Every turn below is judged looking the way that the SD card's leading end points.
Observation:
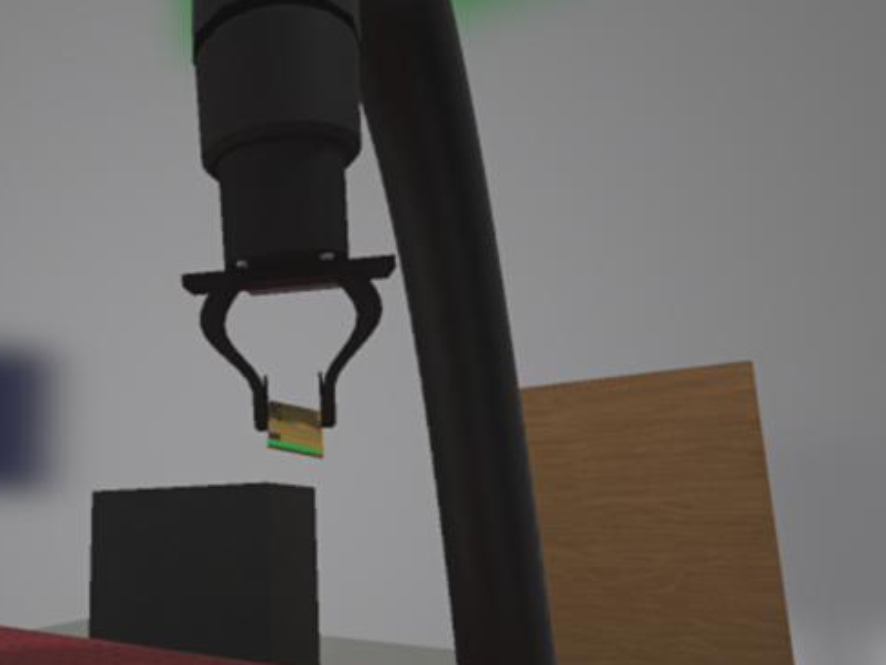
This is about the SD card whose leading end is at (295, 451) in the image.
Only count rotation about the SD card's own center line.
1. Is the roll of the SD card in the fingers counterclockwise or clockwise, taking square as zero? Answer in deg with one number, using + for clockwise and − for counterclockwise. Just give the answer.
-18

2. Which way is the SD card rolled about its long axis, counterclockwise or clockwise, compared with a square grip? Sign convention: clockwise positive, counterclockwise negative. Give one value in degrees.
-18
